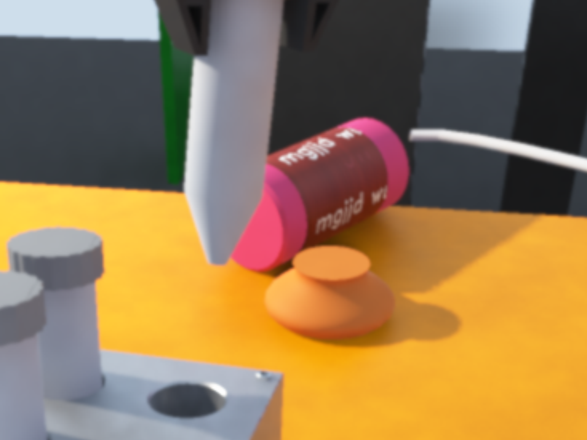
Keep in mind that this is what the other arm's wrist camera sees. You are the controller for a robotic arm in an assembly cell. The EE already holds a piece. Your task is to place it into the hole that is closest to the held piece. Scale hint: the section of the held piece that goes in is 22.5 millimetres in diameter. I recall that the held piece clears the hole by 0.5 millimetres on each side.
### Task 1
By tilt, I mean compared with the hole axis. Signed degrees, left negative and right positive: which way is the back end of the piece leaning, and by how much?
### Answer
+5°
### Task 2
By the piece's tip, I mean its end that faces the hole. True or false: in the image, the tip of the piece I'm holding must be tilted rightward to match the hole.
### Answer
True
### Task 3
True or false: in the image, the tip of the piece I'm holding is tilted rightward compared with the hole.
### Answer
False
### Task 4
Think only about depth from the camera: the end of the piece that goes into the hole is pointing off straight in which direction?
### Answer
Toward the camera
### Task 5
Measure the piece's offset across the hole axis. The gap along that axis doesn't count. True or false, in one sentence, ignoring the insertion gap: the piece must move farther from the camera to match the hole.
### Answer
False, it must not move farther from the camera.
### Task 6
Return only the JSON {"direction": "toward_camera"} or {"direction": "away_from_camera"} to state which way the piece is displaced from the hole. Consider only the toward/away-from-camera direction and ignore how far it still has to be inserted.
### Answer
{"direction": "away_from_camera"}
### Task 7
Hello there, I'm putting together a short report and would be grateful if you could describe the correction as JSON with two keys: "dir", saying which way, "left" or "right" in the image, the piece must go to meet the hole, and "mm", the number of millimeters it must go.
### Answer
{"dir": "left", "mm": 9.2}
